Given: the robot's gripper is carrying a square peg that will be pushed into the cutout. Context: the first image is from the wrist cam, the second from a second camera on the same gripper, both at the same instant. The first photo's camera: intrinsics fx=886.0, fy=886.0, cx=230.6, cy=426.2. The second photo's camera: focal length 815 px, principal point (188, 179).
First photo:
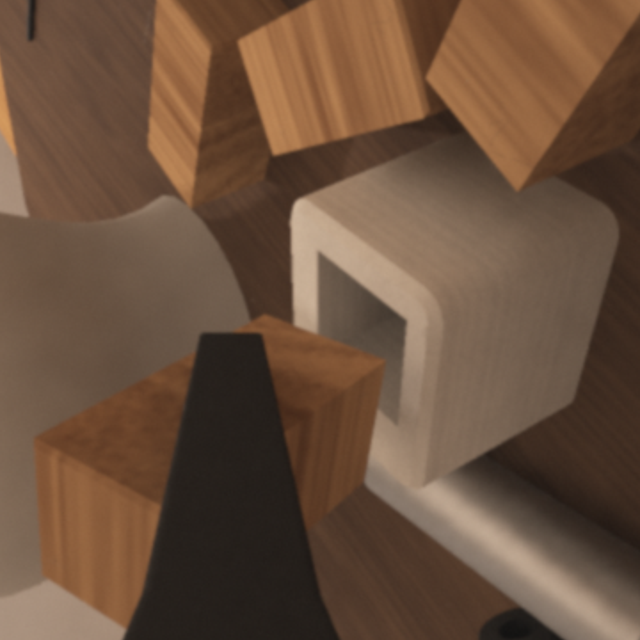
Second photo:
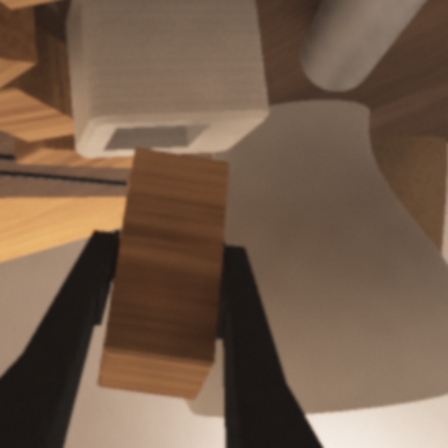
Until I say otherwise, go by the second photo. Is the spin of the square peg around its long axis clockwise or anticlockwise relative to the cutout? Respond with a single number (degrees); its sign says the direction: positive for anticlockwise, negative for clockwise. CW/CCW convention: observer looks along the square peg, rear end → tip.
5
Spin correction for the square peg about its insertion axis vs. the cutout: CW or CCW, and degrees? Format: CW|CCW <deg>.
CW 5
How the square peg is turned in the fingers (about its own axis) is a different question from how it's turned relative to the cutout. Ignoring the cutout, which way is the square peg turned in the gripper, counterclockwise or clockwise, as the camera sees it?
It's turned clockwise in the gripper.
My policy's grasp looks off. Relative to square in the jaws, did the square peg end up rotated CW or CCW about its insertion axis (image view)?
CW
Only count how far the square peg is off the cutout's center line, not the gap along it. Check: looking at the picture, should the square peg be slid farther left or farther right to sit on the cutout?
Farther left
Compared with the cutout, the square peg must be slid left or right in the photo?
Left
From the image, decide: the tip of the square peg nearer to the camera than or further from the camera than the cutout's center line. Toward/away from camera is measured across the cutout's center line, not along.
nearer
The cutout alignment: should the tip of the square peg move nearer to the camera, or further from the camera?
further
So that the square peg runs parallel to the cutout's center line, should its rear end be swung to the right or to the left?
right
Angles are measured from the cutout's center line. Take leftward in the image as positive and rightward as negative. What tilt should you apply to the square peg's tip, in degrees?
11°
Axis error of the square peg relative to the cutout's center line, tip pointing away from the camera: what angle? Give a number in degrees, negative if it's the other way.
24
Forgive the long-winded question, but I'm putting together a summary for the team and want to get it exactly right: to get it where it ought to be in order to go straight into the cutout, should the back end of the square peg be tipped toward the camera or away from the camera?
Away
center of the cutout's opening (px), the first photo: (357, 338)
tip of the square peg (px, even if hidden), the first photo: (317, 396)
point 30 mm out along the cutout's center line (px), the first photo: (200, 415)
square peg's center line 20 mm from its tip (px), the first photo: (243, 447)
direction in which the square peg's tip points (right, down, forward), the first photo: [0.60, -0.39, 0.70]
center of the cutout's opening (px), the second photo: (154, 138)
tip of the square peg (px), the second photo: (175, 178)
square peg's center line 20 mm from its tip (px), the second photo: (167, 251)
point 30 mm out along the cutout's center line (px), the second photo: (166, 259)
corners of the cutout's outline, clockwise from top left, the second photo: (116, 128), (211, 124), (188, 147), (102, 150)
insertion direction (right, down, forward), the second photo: [-0.10, -0.98, 0.18]
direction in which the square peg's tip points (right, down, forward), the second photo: [0.09, -0.82, 0.56]
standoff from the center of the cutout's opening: 11 mm
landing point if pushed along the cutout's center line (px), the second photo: (171, 133)
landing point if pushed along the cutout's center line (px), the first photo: (373, 367)
